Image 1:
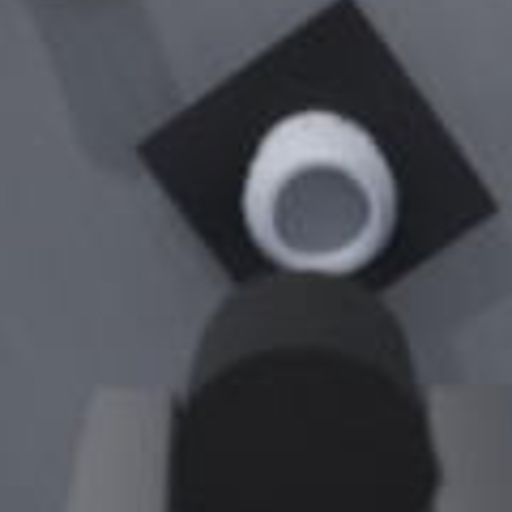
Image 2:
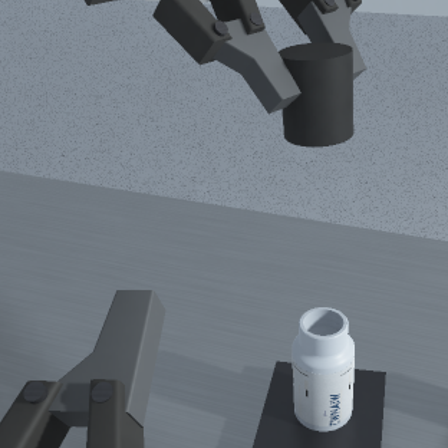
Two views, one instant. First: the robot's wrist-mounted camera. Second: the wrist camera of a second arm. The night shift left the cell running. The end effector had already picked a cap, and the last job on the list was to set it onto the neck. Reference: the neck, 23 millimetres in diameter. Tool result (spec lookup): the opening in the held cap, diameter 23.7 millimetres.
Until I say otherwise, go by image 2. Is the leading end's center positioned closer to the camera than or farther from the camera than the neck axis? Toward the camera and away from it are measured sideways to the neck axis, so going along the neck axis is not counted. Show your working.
Leading end at [318, 134], neck at [323, 322]
Gap along the axis ≈ 88.4 mm
Pushed straight on, it lands at [319, 313]
Its miss has a component of 9.1 px farther from the camera
Scale that way ≈ 1.37 px/mm
Offset = 9.1 / 1.37 = 6.6 mm
Answer: Farther
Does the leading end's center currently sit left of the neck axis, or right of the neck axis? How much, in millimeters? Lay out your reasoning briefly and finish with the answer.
Leading end at [318, 134], neck at [323, 322]
Gap along the axis ≈ 88.4 mm
Pushed straight on, it lands at [319, 313]
Its miss has a component of 4.0 px left
Scale that way ≈ 2.14 px/mm
Offset = 4.0 / 2.14 = 1.9 mm
Answer: Left, 1.9 mm
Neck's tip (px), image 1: [322, 215]
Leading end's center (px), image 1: [303, 372]
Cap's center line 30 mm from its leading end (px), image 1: [300, 471]
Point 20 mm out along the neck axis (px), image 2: [323, 287]
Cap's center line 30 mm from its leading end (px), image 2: [315, 52]
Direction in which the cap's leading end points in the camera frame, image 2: [0.06, 0.83, 0.56]
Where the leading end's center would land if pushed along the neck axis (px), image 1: [303, 246]
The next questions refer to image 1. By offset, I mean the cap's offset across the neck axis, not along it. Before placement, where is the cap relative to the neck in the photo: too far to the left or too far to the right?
It's too far to the left.
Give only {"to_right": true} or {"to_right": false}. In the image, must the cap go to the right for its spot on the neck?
{"to_right": true}
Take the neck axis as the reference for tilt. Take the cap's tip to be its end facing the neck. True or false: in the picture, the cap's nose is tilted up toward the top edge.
True
